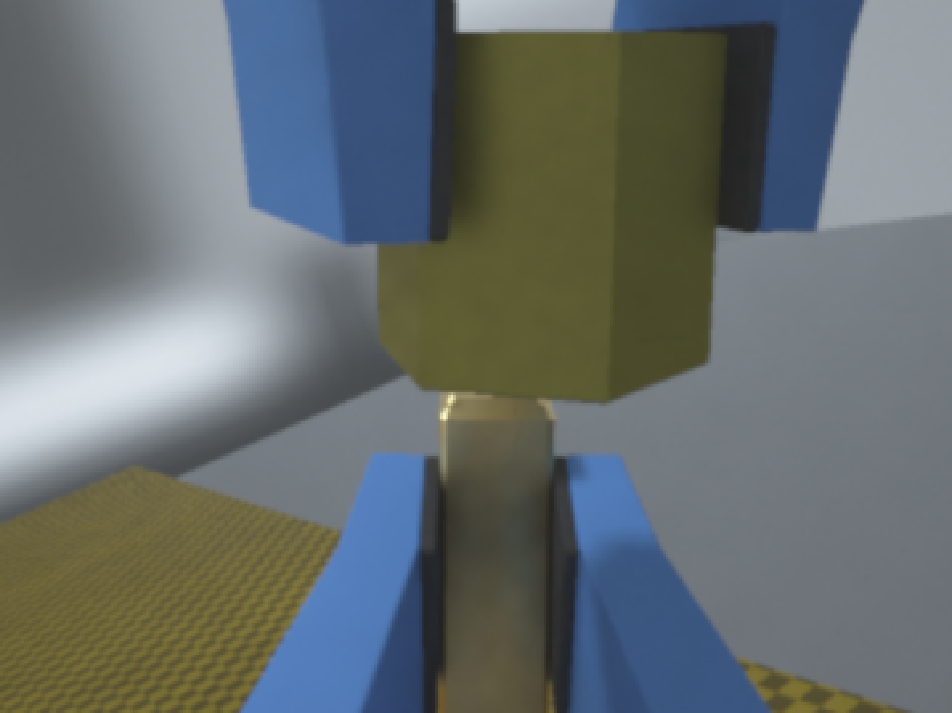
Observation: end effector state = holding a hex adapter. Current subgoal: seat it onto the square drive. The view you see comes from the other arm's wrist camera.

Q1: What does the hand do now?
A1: Tilt the hex adapter's tail end 2° away from the camera, pivoting on its leading end. Twist it 17° clockwise, as seen from its tail end. Shift the hex adapter 0.41 cm left and 2.77 cm away from the camera. Then guide it straight on.
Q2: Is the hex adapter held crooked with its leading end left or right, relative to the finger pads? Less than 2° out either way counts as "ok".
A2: Right
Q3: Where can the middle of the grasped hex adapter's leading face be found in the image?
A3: (537, 354)
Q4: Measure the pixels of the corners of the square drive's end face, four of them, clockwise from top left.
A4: (450, 374), (538, 374), (545, 399), (448, 398)
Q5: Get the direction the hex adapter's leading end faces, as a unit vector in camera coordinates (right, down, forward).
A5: [0.00, 0.98, 0.20]
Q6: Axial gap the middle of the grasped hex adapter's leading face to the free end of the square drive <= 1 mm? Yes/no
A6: No
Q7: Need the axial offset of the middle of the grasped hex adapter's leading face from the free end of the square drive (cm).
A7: 1.05
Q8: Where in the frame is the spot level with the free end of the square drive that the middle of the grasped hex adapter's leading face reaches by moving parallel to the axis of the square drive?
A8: (535, 470)
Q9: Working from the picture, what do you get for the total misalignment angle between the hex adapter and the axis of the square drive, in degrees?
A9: 2
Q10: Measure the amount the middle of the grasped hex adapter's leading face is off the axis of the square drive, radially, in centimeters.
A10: 2.80
